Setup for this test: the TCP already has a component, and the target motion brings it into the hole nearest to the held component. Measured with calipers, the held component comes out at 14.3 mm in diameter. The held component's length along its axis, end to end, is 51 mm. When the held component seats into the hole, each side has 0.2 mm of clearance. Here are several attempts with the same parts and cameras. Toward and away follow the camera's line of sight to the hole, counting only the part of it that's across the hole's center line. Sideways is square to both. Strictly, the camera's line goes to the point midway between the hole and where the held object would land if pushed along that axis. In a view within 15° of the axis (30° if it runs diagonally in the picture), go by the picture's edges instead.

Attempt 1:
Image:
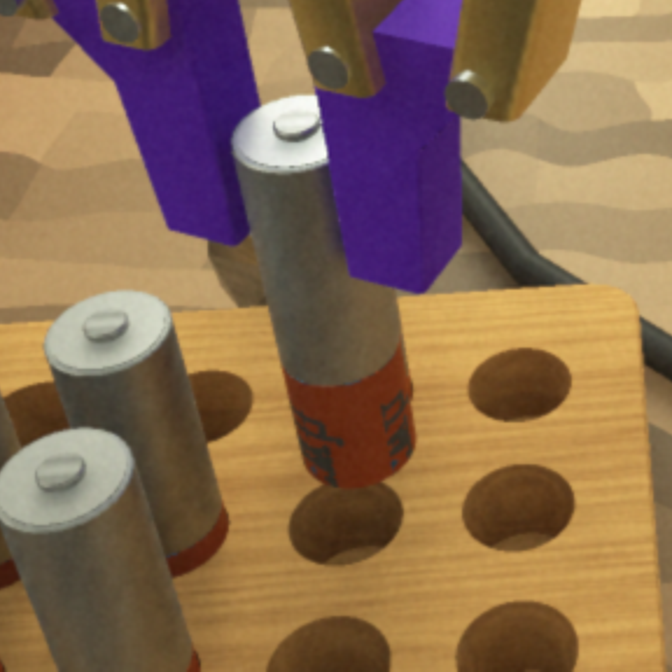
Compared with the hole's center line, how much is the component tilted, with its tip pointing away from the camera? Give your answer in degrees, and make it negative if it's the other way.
0

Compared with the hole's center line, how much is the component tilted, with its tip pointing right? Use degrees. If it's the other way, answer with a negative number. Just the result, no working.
0

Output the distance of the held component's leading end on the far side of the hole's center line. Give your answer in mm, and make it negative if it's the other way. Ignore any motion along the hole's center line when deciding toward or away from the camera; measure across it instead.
+1.2
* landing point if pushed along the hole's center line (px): [371, 506]
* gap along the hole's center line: 11.2 mm

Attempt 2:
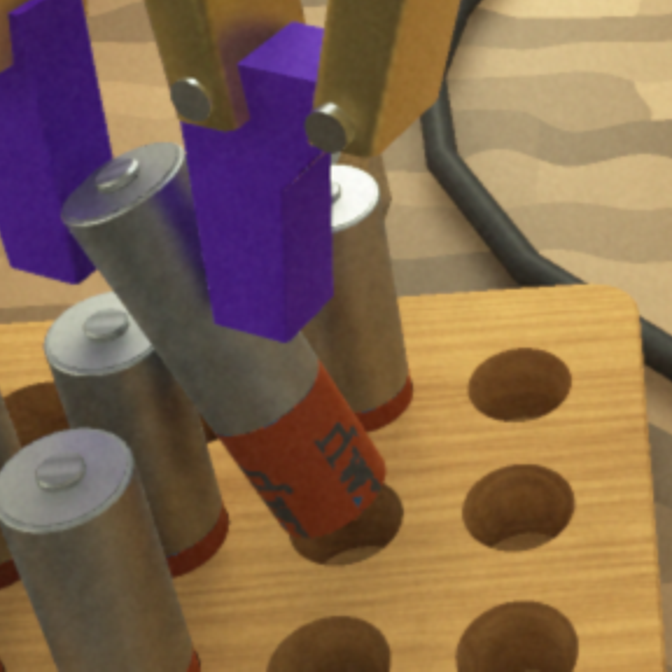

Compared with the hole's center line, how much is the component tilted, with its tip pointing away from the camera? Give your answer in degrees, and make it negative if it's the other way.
-10

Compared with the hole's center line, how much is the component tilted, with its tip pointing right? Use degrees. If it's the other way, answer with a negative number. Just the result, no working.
+17

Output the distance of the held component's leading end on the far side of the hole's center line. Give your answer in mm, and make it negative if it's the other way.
-5.4
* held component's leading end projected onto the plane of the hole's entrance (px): [347, 553]
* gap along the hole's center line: 11.1 mm

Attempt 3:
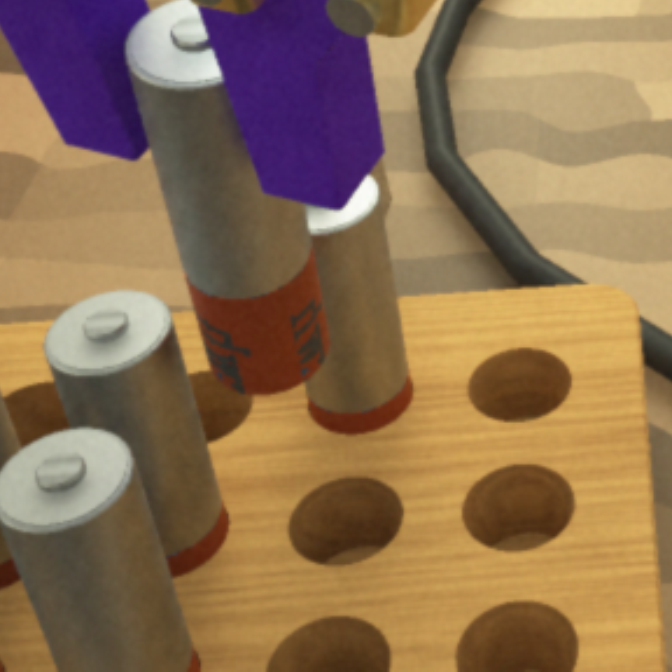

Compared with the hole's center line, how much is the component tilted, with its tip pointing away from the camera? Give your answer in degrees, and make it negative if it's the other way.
+9

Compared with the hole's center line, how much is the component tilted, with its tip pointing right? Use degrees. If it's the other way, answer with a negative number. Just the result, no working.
0

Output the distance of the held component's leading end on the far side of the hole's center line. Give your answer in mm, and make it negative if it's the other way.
+4.2
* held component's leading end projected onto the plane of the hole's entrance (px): [306, 506]
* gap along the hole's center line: 28.3 mm

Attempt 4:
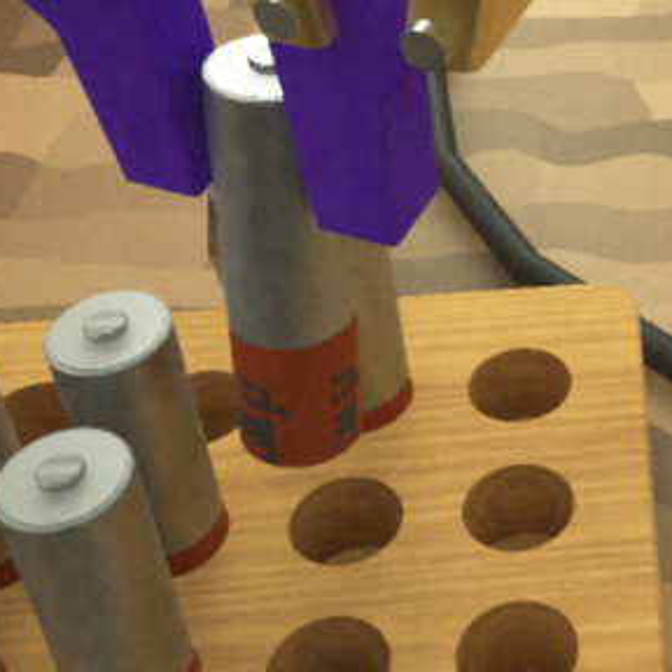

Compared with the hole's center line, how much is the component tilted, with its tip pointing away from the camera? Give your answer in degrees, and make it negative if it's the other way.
-3

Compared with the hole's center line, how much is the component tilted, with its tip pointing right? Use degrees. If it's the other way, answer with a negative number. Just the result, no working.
-6

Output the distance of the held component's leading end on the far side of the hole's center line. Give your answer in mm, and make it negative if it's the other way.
-4.3
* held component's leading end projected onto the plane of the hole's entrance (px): [329, 550]
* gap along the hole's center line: 22.4 mm
